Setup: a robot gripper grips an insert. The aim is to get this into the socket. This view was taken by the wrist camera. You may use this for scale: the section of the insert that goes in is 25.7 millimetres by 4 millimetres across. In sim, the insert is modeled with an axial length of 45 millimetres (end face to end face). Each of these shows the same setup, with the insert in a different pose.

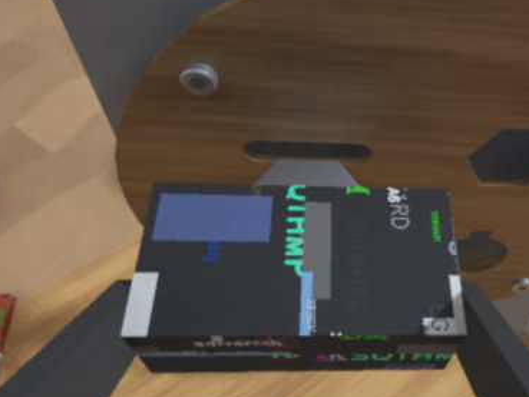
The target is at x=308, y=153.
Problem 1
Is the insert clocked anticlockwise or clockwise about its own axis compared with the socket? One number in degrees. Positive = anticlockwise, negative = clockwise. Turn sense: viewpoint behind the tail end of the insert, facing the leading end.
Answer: 0

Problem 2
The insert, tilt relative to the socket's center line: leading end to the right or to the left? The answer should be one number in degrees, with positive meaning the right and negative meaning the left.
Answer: 0

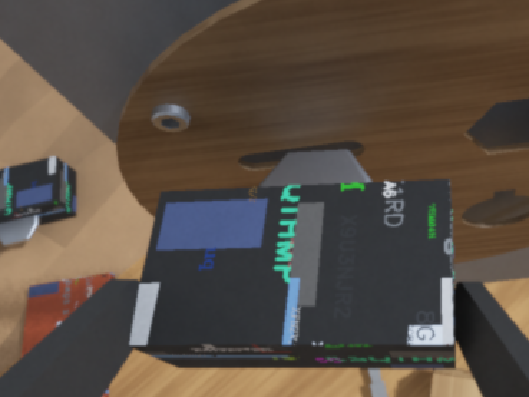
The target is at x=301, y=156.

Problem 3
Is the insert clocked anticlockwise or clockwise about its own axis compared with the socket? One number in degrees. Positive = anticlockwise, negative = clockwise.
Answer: 2

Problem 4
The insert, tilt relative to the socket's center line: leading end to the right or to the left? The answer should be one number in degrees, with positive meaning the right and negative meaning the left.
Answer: 7

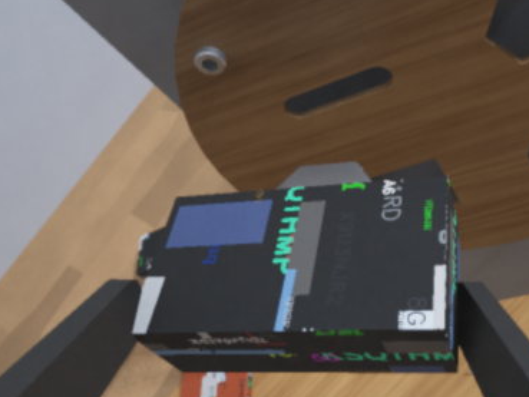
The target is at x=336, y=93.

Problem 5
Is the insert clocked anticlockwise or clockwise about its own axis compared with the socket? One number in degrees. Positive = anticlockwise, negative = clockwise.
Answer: -11

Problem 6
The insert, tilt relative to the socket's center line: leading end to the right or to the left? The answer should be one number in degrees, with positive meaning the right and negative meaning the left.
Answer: 7

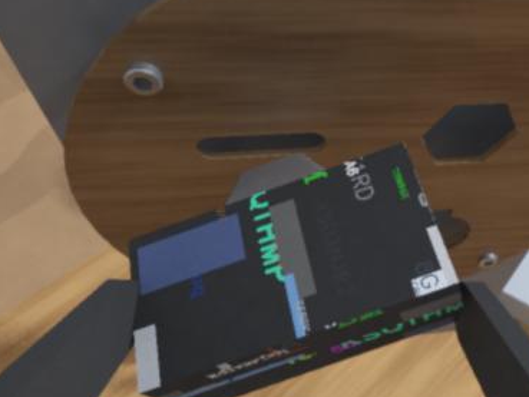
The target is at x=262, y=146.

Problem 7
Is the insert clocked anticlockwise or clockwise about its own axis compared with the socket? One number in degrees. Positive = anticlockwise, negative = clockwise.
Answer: 17

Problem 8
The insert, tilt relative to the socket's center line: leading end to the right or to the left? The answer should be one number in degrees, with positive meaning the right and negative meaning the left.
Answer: -7

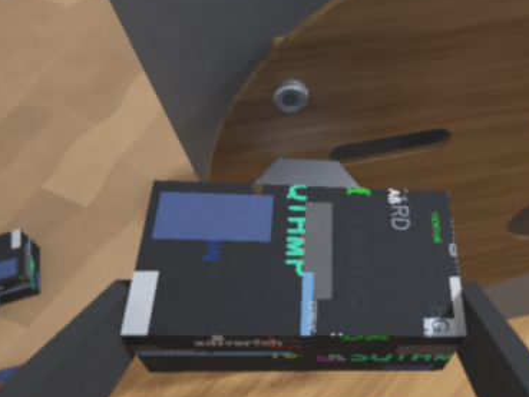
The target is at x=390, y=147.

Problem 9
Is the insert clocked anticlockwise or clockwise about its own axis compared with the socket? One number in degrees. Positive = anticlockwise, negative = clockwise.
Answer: -8

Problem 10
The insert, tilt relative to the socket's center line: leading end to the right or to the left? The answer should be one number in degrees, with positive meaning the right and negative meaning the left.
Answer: 10

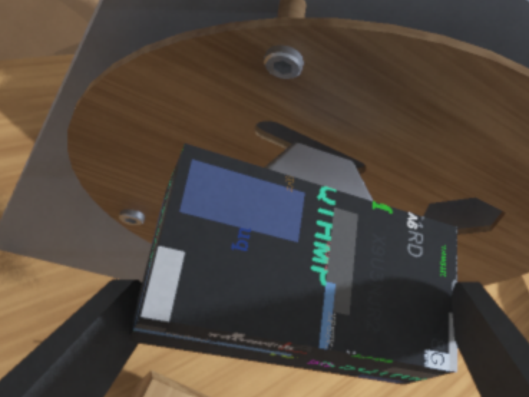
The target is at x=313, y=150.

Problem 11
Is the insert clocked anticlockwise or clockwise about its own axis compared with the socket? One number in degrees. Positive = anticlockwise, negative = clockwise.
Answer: 11

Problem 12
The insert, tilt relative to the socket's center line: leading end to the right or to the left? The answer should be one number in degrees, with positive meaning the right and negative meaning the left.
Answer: 1

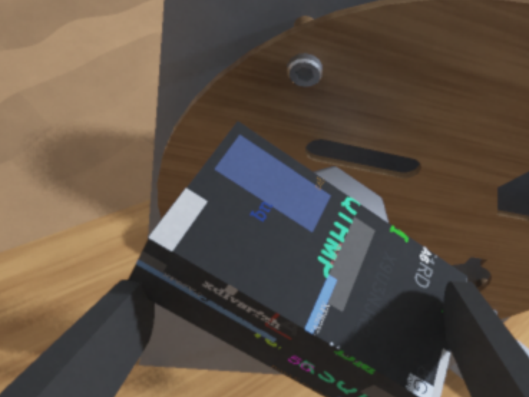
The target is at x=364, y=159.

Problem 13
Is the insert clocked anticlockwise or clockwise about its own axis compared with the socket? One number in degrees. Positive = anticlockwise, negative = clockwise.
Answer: -12

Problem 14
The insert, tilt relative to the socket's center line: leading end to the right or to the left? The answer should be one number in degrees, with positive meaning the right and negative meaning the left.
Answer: 20

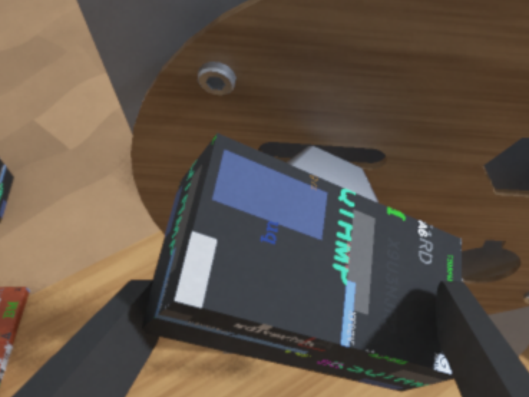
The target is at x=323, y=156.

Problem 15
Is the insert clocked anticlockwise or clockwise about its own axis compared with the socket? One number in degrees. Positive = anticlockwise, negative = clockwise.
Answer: -31

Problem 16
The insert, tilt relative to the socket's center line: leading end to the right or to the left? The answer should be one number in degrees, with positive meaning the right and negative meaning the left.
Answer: 3
